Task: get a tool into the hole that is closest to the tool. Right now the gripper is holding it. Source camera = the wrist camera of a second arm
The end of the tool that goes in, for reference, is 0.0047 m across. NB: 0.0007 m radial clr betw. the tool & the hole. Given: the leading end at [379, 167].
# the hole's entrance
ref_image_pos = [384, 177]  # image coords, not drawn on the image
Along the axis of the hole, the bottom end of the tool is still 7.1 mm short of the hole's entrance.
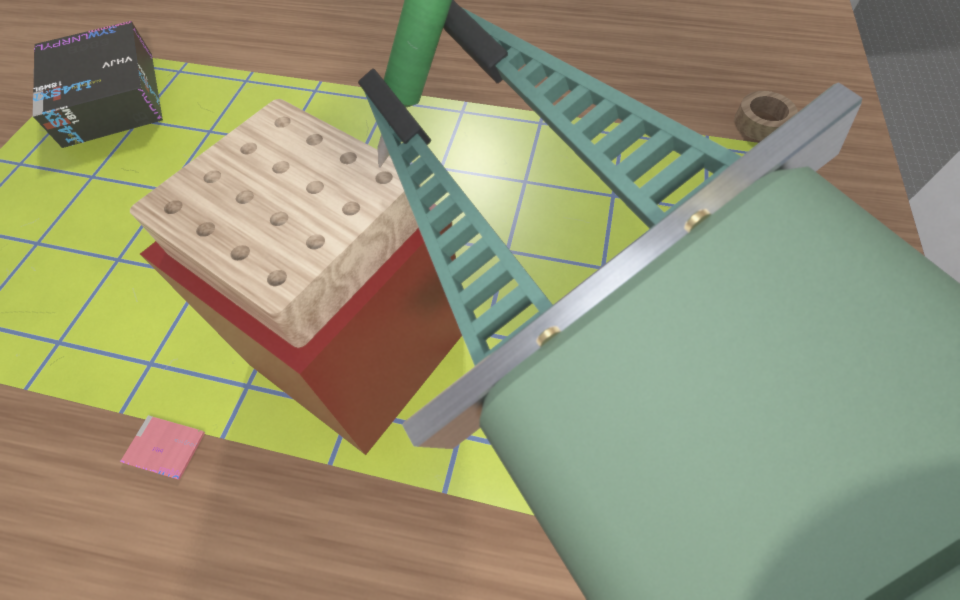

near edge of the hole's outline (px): [385, 183]
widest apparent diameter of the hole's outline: 18 px
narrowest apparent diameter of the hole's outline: 13 px
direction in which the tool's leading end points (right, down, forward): [-0.37, 0.66, 0.65]

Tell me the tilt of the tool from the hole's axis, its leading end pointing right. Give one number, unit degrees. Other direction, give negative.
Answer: -26

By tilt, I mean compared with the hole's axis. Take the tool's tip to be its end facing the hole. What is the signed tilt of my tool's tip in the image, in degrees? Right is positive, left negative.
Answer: -26°
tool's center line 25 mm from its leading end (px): [399, 98]
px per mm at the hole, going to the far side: 2.1
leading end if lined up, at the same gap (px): [380, 162]
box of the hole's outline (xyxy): [375, 171, 392, 184]
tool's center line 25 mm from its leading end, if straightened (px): [363, 104]
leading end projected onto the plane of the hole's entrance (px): [383, 182]

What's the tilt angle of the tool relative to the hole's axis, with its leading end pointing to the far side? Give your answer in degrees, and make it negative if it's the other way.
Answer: -8

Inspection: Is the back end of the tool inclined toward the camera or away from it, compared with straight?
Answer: The back end is inclined 8° away from the camera.

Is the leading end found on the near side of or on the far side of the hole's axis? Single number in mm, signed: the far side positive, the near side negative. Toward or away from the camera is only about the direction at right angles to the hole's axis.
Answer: -2.1

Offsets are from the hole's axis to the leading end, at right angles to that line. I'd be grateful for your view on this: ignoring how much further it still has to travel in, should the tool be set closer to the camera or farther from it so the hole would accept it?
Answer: farther
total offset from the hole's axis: 2.1 mm
